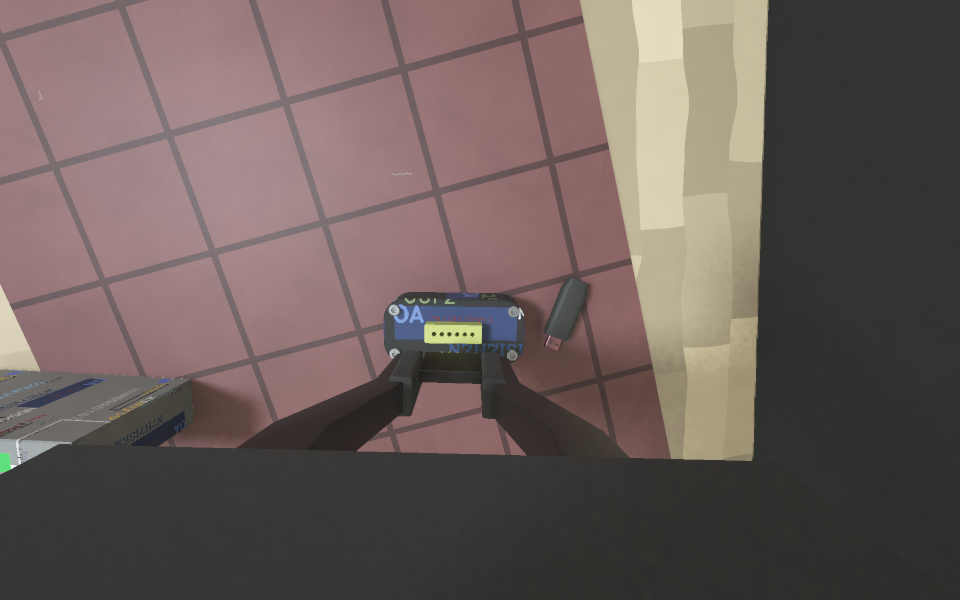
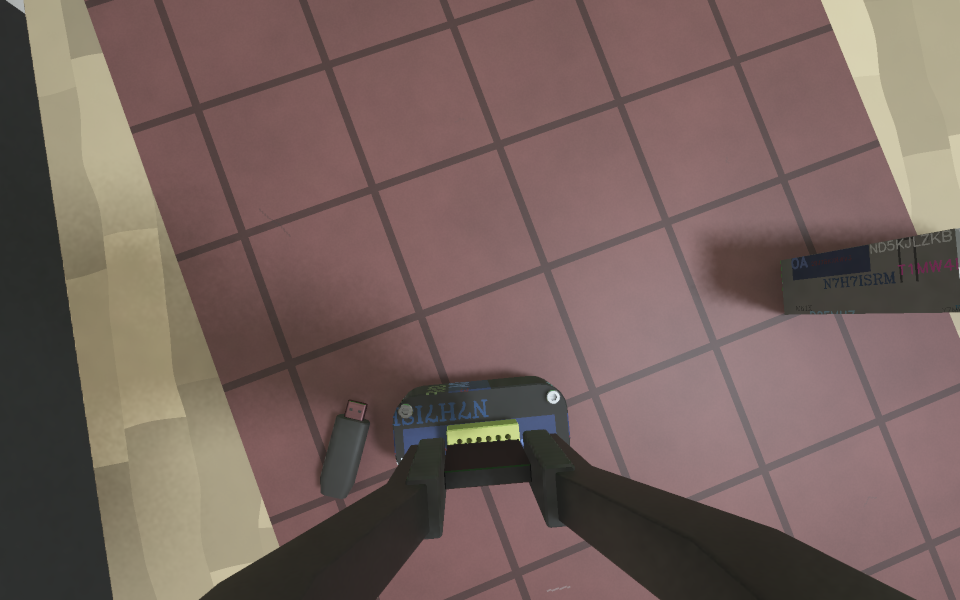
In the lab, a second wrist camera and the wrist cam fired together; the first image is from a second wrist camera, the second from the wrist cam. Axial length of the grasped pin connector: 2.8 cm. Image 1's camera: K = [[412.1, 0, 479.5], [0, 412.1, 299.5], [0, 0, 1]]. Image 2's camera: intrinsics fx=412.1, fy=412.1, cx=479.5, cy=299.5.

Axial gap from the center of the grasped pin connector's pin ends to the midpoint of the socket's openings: 17 mm
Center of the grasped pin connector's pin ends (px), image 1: (453, 353)

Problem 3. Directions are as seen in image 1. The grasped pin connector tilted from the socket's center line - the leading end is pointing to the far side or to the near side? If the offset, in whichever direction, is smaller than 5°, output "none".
none
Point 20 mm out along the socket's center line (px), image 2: (487, 457)
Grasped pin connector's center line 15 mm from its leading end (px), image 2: (485, 458)

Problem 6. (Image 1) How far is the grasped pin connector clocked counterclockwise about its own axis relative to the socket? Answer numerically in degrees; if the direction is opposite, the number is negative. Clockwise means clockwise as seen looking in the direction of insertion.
-1
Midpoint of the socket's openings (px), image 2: (483, 439)
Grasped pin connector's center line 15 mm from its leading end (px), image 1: (452, 364)
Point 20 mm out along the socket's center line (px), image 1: (451, 346)

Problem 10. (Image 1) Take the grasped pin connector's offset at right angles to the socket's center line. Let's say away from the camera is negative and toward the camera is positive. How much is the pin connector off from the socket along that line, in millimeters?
-4 mm

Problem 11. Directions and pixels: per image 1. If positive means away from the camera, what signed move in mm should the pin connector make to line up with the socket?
-4 mm
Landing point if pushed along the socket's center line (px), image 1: (455, 342)
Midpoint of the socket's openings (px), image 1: (453, 334)
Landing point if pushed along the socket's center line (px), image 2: (480, 429)
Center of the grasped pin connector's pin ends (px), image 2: (482, 443)
